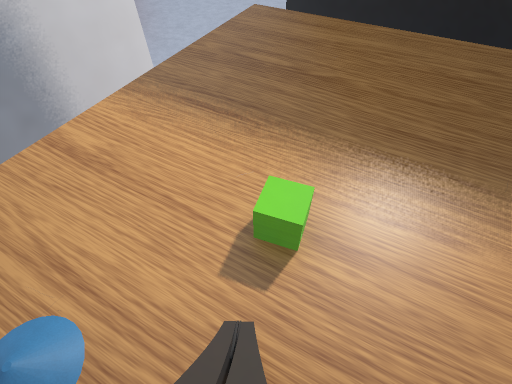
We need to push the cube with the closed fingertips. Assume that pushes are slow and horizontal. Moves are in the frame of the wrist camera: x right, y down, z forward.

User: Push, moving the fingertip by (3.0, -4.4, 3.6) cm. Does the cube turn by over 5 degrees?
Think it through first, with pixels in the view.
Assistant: The push goes from (239, 329) to (293, 224).
In the view, it goes mostly up.
The center of mass is at (283, 213).
The push's line passes right of the center of mass.
Pushing up, right of the center of mass, turns it counterclockwise.
Answer: Yes
